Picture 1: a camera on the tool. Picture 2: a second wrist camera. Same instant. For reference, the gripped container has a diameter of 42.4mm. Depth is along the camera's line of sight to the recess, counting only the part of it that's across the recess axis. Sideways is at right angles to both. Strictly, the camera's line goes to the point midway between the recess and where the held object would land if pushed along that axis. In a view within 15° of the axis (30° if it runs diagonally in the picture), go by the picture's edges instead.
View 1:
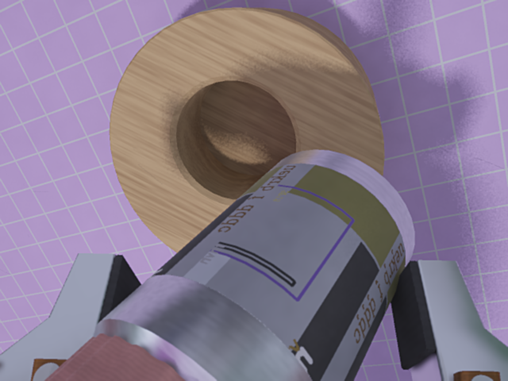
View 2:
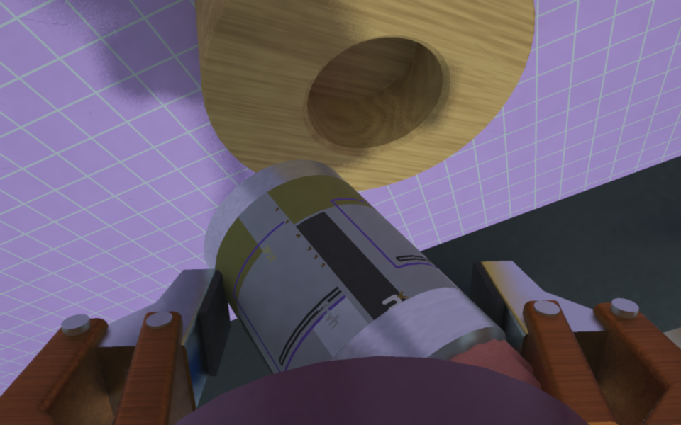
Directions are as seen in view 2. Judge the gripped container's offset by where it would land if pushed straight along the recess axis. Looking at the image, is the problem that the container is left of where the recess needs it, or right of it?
It's left of it.
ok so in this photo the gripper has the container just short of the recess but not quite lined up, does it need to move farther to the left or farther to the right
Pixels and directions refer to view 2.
farther to the right
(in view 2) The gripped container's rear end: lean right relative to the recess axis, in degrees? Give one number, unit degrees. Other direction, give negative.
+22.3
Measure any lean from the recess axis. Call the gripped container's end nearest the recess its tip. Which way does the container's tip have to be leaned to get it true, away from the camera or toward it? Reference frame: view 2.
Toward
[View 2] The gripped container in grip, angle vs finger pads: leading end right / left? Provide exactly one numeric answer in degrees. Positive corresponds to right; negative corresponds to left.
-31.1
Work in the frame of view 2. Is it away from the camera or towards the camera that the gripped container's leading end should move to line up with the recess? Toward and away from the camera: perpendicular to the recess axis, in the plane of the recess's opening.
away
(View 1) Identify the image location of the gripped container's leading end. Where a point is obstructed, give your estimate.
[334, 218]
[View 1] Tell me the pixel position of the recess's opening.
[233, 145]
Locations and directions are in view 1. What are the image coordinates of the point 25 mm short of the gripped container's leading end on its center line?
[289, 278]
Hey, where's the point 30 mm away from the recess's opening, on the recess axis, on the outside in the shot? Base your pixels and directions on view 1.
[208, 173]
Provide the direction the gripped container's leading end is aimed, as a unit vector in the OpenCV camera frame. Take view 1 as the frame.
[0.54, -0.49, 0.68]
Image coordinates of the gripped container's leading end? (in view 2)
[277, 224]
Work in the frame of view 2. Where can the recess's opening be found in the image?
[377, 102]
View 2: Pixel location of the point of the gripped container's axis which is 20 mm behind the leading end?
[315, 271]
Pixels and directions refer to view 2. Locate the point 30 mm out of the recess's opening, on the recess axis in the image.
[402, 167]
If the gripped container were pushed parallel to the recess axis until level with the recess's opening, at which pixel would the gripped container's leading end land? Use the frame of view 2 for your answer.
[257, 112]
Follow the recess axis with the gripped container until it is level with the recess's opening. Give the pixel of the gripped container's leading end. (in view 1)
[339, 161]
